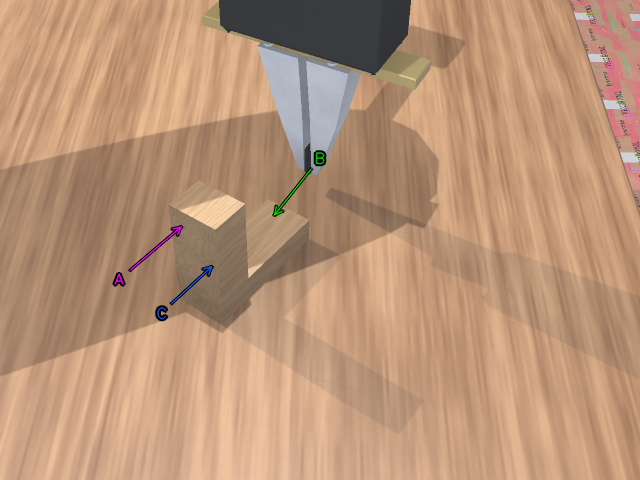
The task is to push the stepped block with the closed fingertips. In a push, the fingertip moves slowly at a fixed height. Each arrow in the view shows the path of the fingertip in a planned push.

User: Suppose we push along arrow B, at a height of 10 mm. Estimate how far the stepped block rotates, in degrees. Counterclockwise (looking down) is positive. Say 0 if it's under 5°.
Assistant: 0
